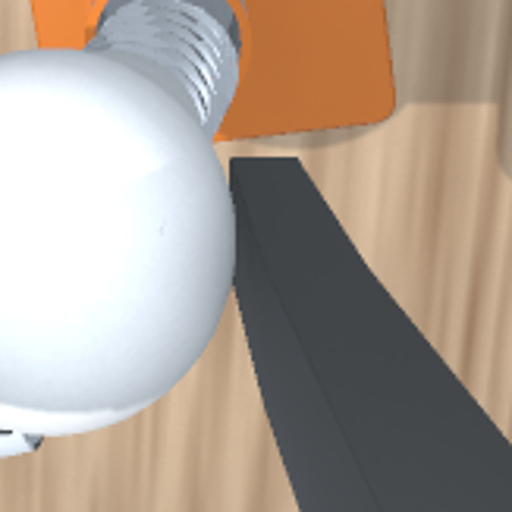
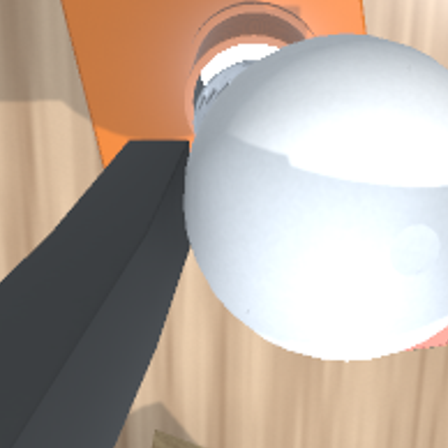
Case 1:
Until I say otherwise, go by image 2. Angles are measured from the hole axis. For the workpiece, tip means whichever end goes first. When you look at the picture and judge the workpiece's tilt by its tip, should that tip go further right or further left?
The tip should go further right.
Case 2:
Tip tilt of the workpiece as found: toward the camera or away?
As found, the tip is tilted 6° away from the camera.
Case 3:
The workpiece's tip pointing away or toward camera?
away
